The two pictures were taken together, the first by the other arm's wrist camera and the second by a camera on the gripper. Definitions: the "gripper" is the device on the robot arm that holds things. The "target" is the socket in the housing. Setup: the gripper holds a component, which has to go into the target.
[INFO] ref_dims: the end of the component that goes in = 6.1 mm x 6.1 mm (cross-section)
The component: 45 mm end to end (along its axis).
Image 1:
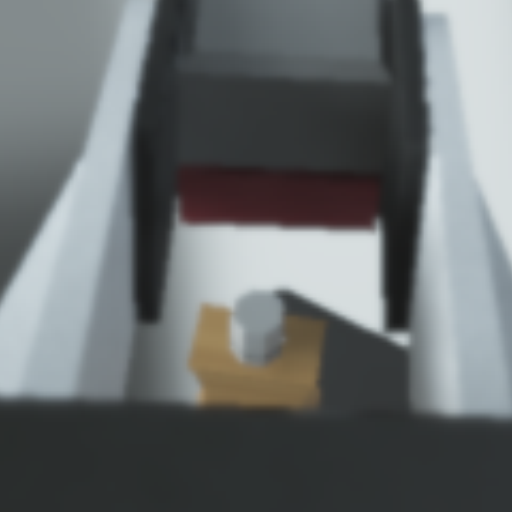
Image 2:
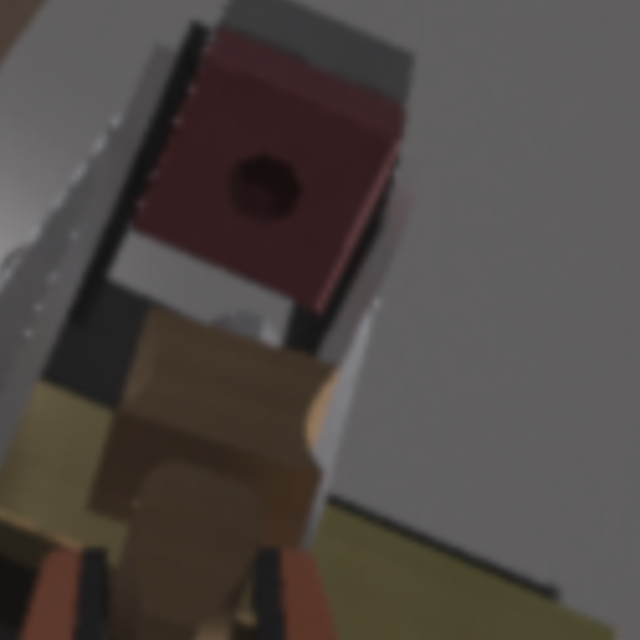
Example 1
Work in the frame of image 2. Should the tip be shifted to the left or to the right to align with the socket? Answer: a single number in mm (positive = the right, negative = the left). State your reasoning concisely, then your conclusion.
Tip at (241, 343), socket at (263, 188)
Gap along the axis ≈ 27.8 mm
Pushed straight in, it lands at (277, 201)
Its miss has a component of 16.7 px to the right
Scale that way ≈ 10.68 px/mm
Offset = 16.7 / 10.68 = 1.6 mm
Final answer: -1.6
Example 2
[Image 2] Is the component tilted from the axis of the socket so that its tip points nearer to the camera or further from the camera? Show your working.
If it were straight, the component would be seen about 29° from end-on
It's seen about 26° from end-on
Its rear end leans 29 - 26 = 3° nearer to the camera, so its tip points further from the camera
Final answer: Further
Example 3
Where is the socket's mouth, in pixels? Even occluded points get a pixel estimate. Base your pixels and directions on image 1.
(280, 155)
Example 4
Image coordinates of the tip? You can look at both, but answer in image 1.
(258, 311)
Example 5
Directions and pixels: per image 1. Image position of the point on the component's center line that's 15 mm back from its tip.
(256, 374)
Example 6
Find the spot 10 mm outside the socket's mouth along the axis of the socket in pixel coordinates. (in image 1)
(277, 214)
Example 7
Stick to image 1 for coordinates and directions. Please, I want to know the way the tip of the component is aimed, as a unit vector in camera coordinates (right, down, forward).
[0.05, -0.73, -0.69]
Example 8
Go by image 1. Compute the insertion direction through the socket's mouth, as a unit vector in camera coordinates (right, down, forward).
[0.06, -0.76, -0.64]
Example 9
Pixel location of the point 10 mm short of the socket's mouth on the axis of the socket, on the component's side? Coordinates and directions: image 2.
(250, 235)
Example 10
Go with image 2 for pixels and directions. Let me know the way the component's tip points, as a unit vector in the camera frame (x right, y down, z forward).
[0.13, -0.36, 0.92]
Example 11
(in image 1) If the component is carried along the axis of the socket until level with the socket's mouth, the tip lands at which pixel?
(264, 159)
